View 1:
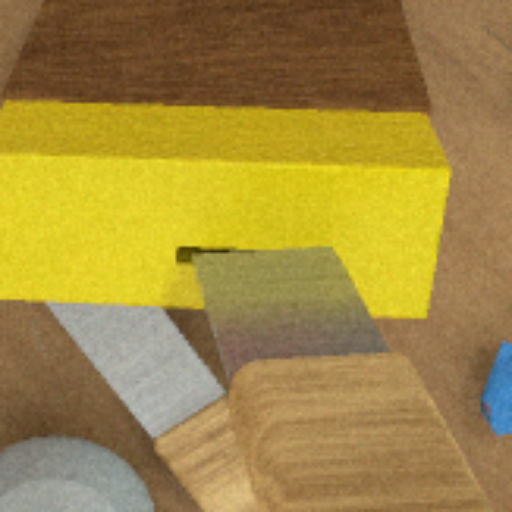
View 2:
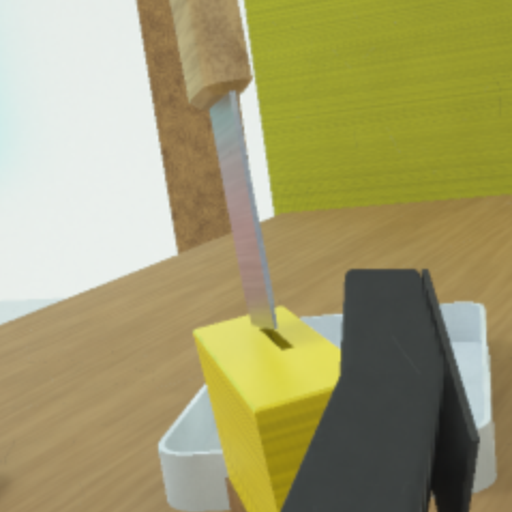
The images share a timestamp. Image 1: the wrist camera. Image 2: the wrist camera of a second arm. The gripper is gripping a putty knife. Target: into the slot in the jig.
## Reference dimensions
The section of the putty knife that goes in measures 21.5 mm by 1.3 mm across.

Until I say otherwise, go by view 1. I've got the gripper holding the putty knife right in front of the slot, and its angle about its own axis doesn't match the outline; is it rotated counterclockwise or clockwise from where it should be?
It's rotated 3.2° counterclockwise from where it should be.
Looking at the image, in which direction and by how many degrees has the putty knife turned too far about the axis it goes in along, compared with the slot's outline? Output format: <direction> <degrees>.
counterclockwise 3.2
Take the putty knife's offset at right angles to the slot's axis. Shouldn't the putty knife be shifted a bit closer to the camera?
No
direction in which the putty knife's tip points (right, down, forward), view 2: [0.19, 0.98, 0.10]
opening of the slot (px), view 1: [251, 258]
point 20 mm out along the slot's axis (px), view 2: [255, 246]
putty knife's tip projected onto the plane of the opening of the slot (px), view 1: [261, 247]
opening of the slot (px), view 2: [275, 337]
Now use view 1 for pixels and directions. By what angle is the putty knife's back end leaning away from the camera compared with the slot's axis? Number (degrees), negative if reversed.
4.7
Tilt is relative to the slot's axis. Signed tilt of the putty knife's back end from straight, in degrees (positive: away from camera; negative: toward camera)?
+4.7°
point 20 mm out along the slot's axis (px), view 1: [251, 299]
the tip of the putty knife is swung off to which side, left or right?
left
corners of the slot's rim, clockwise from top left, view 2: [258, 328], [269, 325], [294, 347], [282, 350]
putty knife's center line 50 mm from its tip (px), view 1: [321, 394]
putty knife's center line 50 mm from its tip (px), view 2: [220, 91]
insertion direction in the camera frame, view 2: [0.22, 0.94, 0.25]
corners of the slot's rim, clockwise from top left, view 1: [176, 246], [327, 252], [325, 270], [175, 263]
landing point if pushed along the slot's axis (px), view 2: [266, 338]
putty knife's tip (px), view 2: [264, 327]
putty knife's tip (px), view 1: [261, 252]
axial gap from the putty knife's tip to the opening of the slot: 2.5 mm
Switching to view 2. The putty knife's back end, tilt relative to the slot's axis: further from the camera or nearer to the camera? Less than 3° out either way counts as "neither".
further
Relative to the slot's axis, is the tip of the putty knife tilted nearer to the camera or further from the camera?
nearer
